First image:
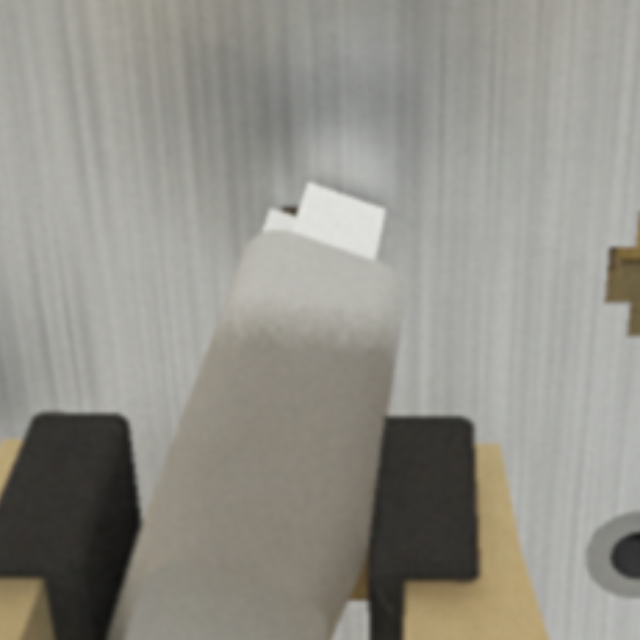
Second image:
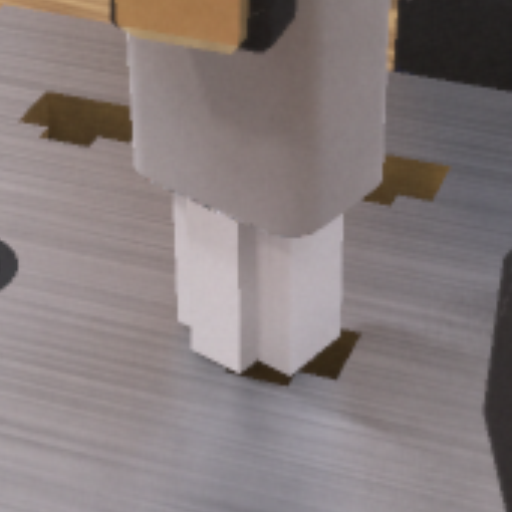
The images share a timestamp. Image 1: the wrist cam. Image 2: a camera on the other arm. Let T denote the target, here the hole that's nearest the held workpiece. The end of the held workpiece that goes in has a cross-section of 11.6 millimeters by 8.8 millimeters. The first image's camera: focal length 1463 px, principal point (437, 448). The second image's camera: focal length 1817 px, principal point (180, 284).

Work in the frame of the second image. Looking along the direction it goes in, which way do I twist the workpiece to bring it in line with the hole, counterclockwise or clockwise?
Twist it 19° counterclockwise.

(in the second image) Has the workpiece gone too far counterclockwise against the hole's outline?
No

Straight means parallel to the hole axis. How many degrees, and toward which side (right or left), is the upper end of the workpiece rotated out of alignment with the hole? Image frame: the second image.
2° to the left

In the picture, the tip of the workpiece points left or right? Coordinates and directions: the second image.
right

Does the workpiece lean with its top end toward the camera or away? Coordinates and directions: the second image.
toward

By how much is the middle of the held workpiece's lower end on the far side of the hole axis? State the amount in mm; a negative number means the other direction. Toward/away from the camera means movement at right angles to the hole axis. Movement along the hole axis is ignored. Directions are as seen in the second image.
1

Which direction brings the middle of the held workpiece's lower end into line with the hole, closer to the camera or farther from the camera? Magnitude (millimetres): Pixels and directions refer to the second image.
closer, 1 mm
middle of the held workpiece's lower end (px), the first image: (325, 255)
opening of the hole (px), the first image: (325, 272)
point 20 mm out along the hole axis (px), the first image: (308, 398)
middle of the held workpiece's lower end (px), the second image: (258, 330)
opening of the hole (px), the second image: (279, 340)
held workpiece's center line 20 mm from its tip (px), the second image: (256, 119)
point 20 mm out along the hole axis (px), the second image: (287, 123)
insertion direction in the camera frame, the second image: [0.00, 0.83, 0.55]
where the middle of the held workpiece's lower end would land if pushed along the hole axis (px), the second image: (258, 335)
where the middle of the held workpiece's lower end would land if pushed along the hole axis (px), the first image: (326, 252)

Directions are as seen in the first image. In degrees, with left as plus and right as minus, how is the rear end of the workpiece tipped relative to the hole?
+3°

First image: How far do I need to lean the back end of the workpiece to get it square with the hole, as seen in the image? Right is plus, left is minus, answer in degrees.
3°
